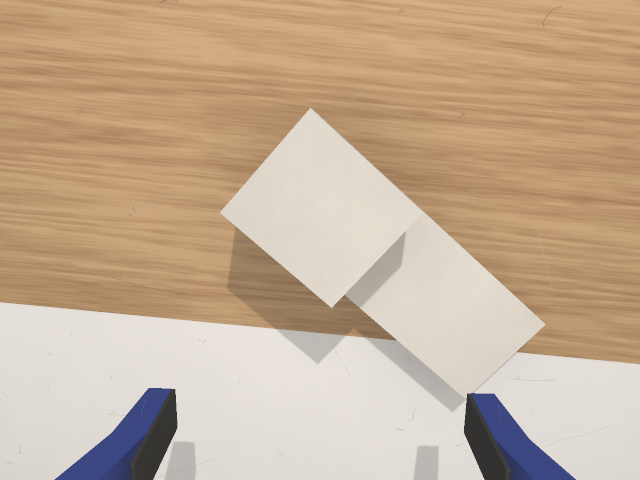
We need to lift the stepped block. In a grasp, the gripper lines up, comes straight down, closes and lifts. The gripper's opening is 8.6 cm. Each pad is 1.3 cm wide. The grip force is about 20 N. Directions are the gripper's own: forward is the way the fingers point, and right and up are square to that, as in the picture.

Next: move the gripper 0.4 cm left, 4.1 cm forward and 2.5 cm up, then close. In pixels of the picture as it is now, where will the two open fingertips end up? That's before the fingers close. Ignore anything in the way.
(194, 284) and (431, 288)

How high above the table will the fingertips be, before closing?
0.9 cm

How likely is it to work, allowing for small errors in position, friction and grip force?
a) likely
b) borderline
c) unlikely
c
